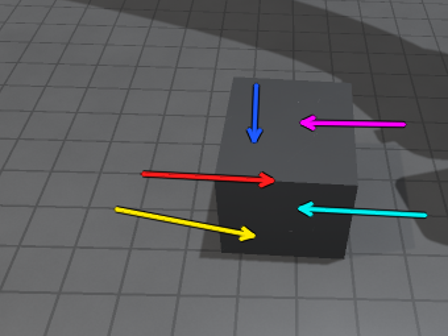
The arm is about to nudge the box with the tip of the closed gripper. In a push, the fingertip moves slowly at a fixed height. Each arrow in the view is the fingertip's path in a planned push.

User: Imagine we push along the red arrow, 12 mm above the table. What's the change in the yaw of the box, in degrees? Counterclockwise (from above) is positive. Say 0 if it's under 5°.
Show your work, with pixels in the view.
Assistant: The push goes from [143, 173] to [271, 180].
In the view, it goes mostly right.
The center of mass is at [287, 166]. Projected to the push's height, it's at [286, 181].
The push's line passes through the center of mass.
Pushing right, through the center of mass, slides it with almost no turn.
Answer: 0
